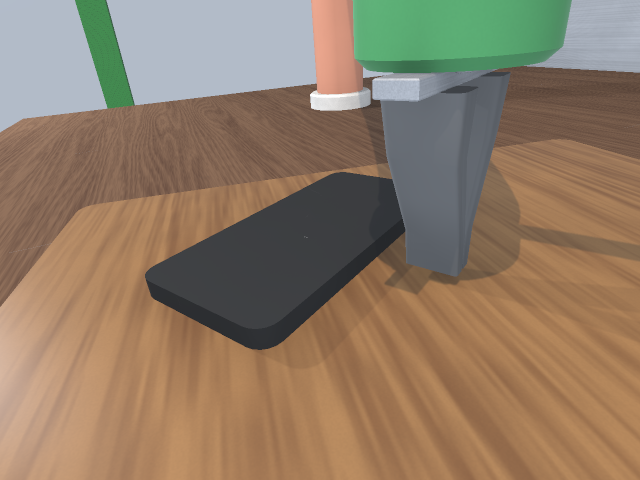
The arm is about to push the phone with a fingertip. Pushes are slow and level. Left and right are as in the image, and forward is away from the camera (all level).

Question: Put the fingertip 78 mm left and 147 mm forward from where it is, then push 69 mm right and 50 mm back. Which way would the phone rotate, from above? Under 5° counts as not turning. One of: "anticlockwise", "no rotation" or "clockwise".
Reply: clockwise
